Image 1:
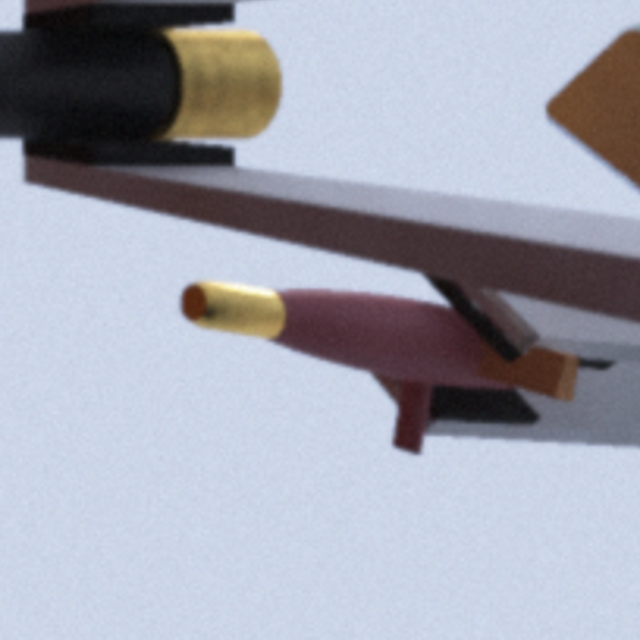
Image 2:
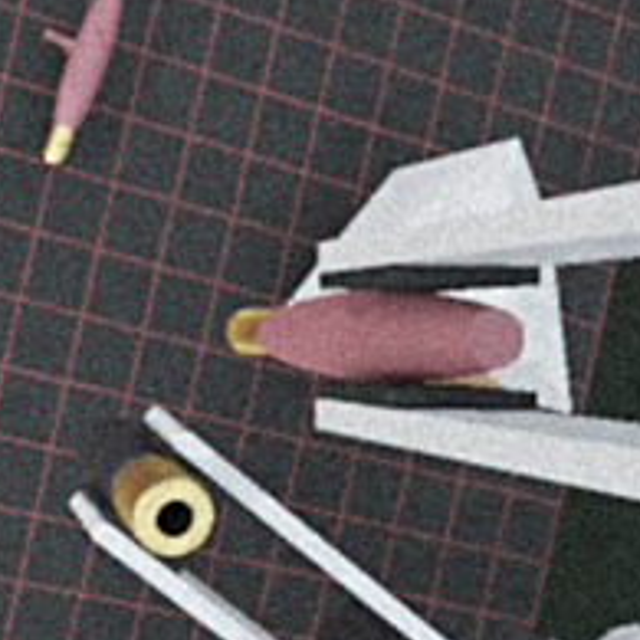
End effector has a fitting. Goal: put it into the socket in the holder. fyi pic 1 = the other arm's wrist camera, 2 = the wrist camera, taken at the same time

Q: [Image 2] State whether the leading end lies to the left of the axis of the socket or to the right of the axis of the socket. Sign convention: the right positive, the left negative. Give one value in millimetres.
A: 7.2

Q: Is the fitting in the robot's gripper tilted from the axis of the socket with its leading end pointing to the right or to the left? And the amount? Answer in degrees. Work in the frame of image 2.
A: Left, 2°

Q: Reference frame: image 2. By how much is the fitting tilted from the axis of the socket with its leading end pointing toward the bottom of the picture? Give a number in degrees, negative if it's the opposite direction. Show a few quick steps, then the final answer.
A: Leading end at (243,331)
30 mm back along its center line: (371,335)
If it were straight, that would be at (359,390)
The difference has a component of 54.0 px toward the top of the picture
At about 8.89 px/mm, that's 54.0 / 8.89 = 6.1 mm
Its tail end leans asin(6.1 / 30) = 12° that way, so its leading end points toward the bottom of the picture
=> 12

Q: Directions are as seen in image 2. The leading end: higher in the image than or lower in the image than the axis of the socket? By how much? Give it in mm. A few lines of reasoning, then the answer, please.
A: Leading end at (243,331), socket at (174,518)
Gap along the axis ≈ 1.6 mm
Pushed straight in, it lands at (238,329)
Its miss has a component of 188.8 px toward the top of the picture
Scale that way ≈ 6.73 px/mm
Offset = 188.8 / 6.73 = 28.1 mm
=> Higher, 28.1 mm

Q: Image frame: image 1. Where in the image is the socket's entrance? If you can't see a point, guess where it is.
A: (246,84)

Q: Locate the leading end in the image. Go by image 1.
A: (193,302)

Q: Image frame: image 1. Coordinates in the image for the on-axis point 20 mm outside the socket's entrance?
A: (429,84)

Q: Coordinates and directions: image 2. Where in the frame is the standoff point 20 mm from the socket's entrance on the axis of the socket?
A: (232,580)

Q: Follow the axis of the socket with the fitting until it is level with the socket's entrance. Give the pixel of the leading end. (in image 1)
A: (180,302)
